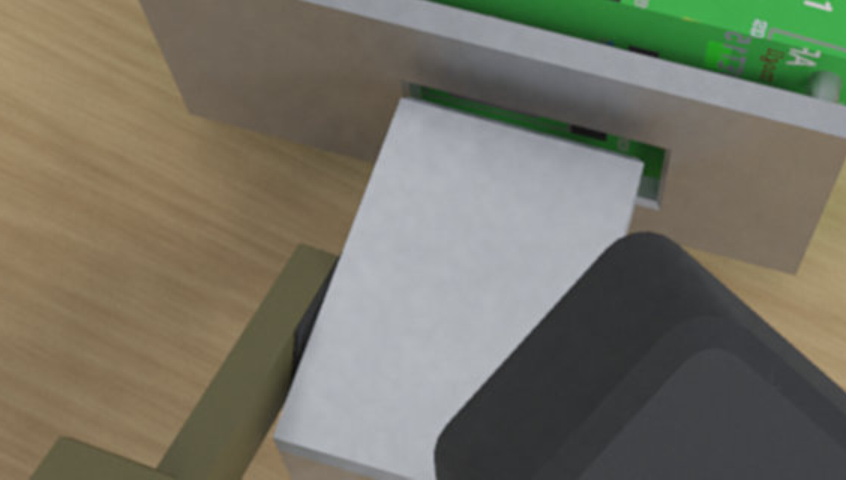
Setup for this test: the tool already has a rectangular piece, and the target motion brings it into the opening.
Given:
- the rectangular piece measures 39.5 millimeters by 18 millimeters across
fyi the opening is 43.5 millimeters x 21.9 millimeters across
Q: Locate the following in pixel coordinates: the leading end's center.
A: (522, 150)
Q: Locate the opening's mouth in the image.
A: (534, 147)
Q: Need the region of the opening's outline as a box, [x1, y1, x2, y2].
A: [406, 84, 664, 206]
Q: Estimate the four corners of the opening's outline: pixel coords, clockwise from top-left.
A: (406, 84), (664, 150), (655, 206), (415, 143)
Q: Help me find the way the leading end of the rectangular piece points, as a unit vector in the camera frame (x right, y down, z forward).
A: [0.27, -0.84, 0.46]
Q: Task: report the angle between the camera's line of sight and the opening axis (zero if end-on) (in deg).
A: 65
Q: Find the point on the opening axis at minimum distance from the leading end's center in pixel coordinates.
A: (526, 171)
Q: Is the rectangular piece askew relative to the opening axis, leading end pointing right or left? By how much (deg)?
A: 0°
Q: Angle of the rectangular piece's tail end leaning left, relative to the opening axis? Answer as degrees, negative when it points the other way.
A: 0
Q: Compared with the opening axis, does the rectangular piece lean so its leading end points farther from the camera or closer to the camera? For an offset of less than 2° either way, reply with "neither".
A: neither
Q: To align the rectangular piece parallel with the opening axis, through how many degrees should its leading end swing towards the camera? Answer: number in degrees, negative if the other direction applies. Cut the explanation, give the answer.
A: 1
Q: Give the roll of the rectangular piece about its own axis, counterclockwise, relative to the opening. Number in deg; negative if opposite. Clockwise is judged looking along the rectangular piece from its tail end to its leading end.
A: -2
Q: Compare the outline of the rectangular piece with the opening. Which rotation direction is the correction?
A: Counterclockwise
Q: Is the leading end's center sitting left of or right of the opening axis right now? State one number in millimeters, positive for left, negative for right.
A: 1.7
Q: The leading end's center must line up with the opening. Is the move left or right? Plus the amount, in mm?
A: 1.7 mm right
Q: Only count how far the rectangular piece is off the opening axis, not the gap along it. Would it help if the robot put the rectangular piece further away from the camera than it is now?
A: Yes
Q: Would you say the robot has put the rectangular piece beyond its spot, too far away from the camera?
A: No
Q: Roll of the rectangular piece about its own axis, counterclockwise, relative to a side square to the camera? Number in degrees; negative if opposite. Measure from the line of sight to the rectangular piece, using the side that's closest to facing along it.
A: 7
